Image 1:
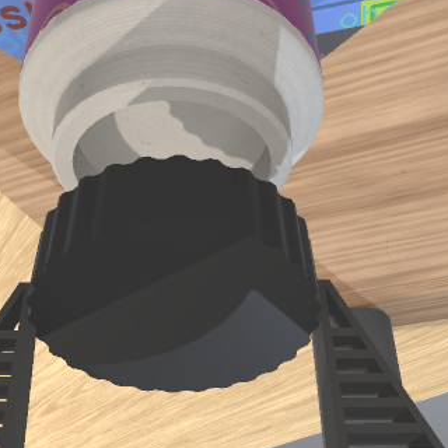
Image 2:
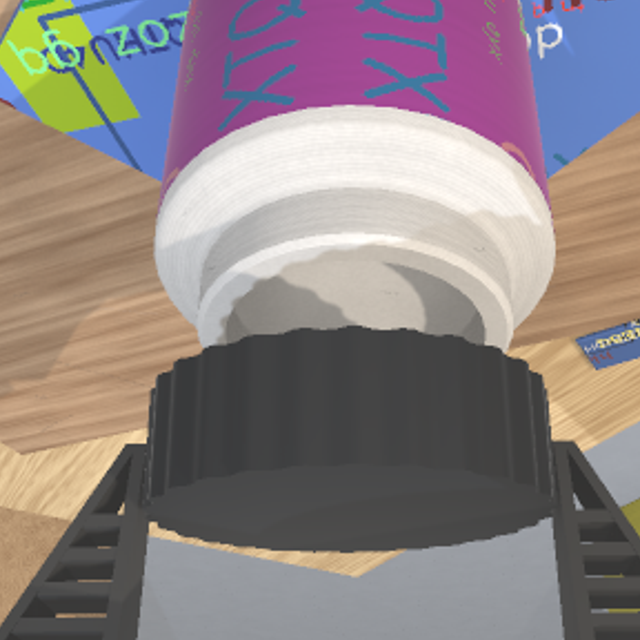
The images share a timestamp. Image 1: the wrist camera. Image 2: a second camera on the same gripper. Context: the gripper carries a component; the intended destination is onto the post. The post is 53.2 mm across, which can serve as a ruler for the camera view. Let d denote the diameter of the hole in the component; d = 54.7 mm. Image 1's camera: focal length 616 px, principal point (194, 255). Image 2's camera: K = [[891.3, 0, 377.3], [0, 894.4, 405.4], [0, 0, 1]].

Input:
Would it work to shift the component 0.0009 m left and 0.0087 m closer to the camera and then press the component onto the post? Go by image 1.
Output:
No. Swing the component's back end 11 degrees farther from the camera, pivoting on its leading end. Then make that move, and push it straight on.
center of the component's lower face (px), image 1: (175, 258)
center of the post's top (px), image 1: (172, 171)
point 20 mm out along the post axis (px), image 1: (171, 248)
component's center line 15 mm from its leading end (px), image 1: (174, 314)
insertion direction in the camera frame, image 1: [-0.01, -0.87, 0.50]
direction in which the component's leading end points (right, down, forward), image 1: [0.00, -0.76, 0.65]
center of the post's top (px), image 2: (355, 343)
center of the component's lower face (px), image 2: (350, 406)
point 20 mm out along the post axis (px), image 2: (355, 448)
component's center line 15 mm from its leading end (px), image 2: (351, 504)
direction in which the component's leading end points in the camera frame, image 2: [-0.02, -0.95, 0.33]
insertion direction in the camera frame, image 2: [-0.01, -0.87, 0.50]
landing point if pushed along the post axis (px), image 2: (350, 312)
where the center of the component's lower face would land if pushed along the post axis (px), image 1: (176, 194)
